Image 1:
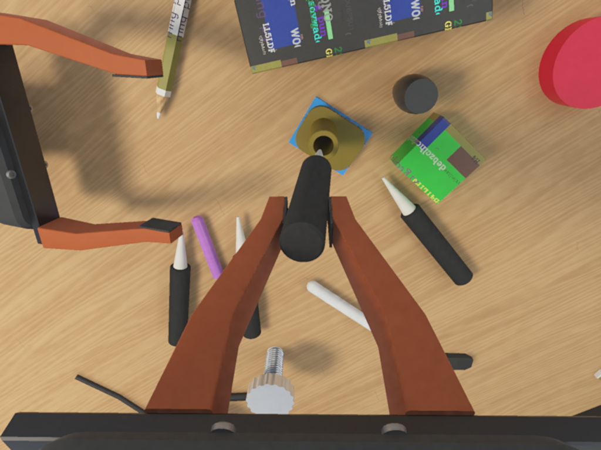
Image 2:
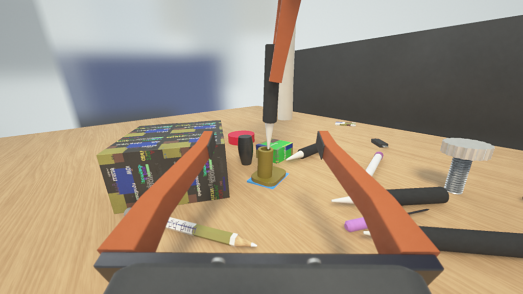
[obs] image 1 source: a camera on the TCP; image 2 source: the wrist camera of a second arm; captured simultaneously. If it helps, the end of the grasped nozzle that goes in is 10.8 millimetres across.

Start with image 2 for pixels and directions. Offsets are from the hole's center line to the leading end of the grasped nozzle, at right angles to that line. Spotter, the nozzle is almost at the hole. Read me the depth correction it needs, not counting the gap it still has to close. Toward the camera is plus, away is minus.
-1.9 mm
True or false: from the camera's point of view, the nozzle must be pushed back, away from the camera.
True
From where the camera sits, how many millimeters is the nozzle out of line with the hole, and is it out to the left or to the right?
3.0 mm, to the right
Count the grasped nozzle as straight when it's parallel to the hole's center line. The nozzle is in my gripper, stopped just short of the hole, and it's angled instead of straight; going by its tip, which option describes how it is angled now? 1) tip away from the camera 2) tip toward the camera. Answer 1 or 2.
1
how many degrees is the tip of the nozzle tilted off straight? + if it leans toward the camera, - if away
-3°
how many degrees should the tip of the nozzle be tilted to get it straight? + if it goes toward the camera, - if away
+3°
